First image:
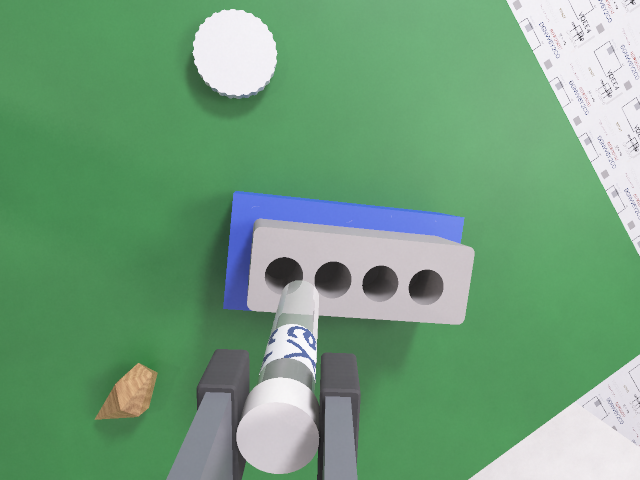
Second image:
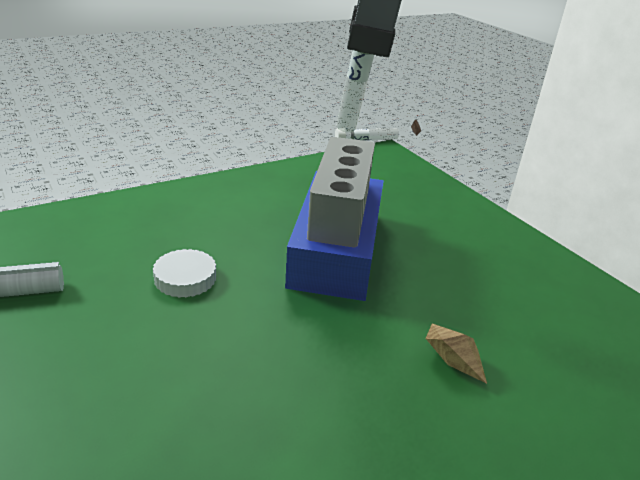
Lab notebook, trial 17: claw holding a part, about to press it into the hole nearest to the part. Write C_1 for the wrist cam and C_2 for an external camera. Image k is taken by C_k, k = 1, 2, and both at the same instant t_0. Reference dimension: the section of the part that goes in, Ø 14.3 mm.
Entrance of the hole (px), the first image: [284, 276]
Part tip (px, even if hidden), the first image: [300, 297]
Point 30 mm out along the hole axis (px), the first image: [288, 291]
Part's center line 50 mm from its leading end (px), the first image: [289, 365]
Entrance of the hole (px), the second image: [341, 186]
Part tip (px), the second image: [345, 127]
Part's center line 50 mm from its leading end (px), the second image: [361, 62]
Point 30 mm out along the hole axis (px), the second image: [345, 150]
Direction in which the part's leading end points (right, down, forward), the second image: [-0.17, 0.73, 0.67]
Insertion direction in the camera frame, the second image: [-0.07, 0.84, 0.54]
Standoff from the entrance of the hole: 46.1 mm
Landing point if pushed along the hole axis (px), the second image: [339, 184]
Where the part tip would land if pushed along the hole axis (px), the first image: [290, 272]
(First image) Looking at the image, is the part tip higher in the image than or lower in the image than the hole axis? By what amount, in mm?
Higher, 1.7 mm
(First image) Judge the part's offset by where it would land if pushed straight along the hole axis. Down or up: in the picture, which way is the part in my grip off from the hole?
up
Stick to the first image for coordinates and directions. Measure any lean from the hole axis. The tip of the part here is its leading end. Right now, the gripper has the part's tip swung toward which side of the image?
Right
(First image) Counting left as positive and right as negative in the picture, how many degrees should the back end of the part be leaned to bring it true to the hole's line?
-9.1°
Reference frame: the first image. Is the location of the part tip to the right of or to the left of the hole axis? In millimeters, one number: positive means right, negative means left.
3.0
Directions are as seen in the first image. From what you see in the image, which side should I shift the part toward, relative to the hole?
The left
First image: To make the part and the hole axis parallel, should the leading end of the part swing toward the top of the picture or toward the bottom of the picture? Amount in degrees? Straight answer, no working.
Down, 6.4°
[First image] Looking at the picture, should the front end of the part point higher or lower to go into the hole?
lower
